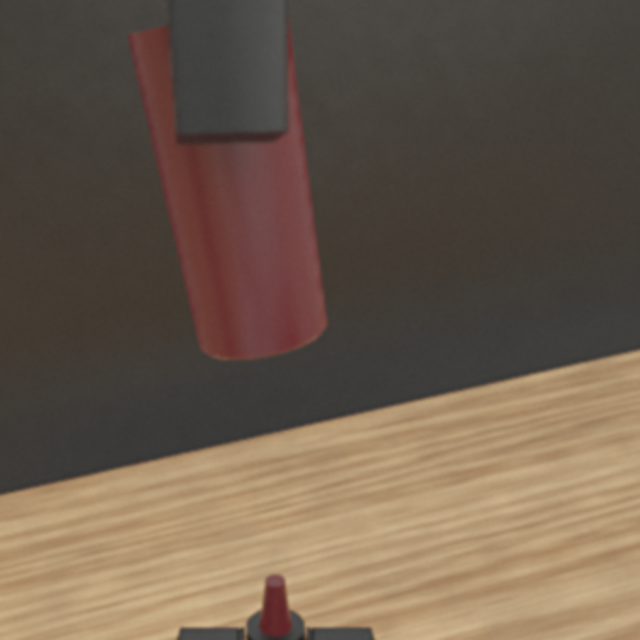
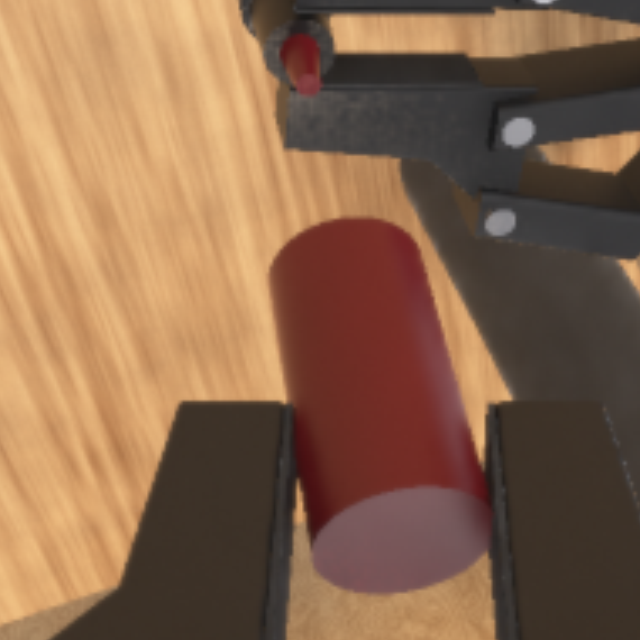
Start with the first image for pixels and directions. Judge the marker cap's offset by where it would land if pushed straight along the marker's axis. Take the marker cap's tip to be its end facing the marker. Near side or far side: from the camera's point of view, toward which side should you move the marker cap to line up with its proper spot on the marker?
Near side
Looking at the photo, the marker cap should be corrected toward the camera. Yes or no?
Yes
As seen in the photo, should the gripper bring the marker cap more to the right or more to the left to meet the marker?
It should bring it more to the right.
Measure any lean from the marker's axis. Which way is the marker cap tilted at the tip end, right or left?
Right
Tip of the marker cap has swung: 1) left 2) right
2
